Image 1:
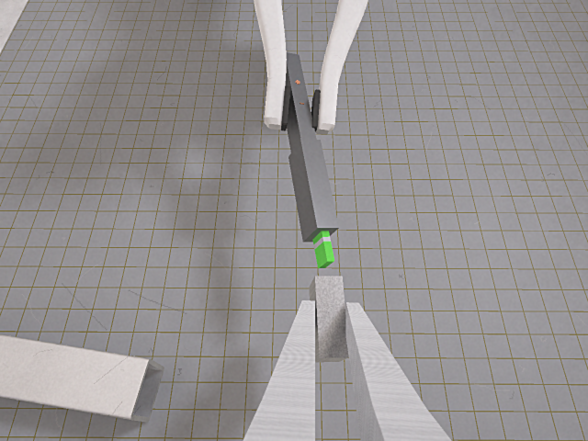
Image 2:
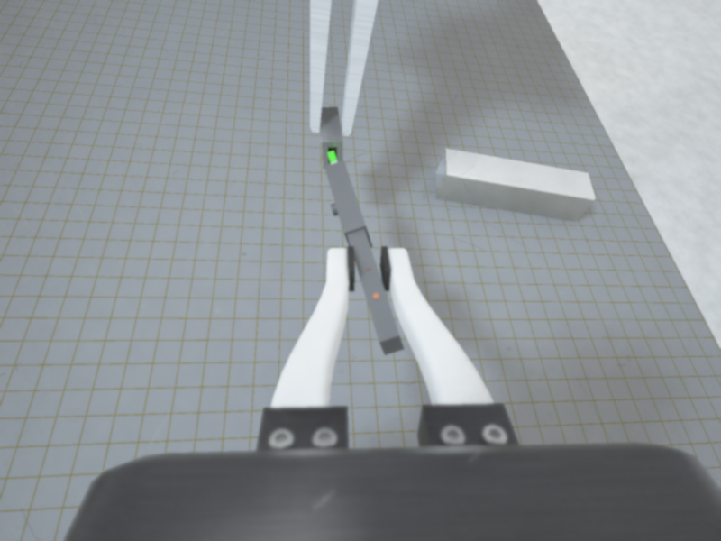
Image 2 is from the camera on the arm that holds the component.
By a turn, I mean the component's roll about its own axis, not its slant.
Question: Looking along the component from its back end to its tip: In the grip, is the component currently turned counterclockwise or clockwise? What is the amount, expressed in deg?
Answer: counterclockwise, 15°
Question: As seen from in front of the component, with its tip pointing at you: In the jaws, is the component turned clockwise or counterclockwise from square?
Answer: clockwise
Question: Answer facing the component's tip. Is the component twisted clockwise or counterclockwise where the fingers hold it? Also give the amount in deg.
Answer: clockwise, 15°
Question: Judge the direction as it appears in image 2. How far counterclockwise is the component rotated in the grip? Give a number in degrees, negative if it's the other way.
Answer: 15
